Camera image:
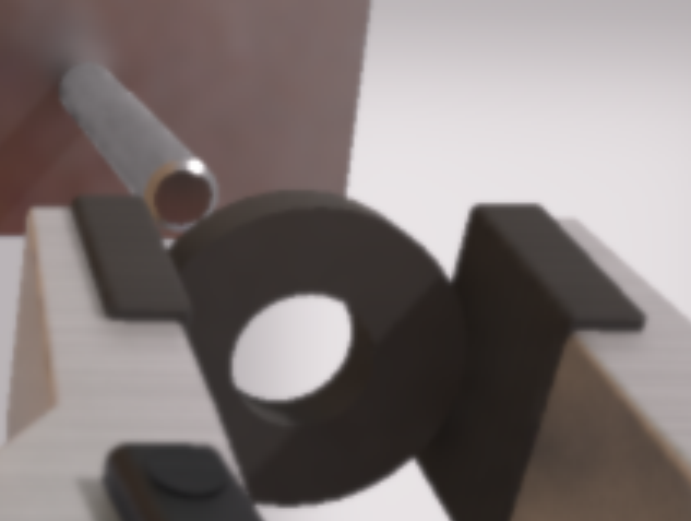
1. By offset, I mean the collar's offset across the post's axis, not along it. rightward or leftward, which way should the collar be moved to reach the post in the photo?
rightward
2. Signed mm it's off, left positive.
1 mm
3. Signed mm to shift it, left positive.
-1 mm
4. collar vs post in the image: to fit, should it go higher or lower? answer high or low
high
